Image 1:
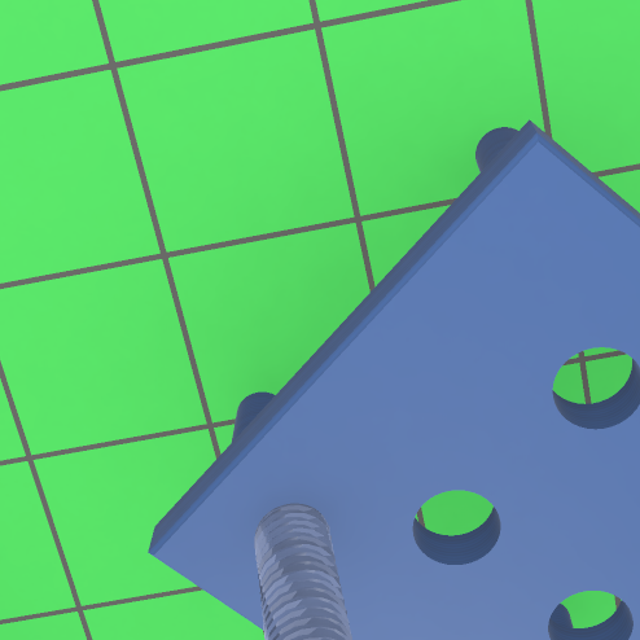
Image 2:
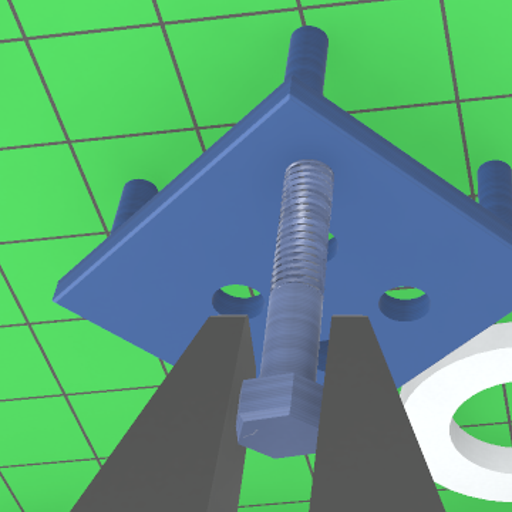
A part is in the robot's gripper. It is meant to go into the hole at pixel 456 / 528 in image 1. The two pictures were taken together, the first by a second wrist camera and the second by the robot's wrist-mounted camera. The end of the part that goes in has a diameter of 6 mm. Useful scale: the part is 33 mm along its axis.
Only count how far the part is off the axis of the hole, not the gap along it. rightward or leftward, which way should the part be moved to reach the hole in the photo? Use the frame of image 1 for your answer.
rightward

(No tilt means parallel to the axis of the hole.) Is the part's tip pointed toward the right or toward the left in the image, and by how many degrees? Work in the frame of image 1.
Toward the left, 8°

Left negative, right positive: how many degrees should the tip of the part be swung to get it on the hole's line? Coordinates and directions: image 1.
8°
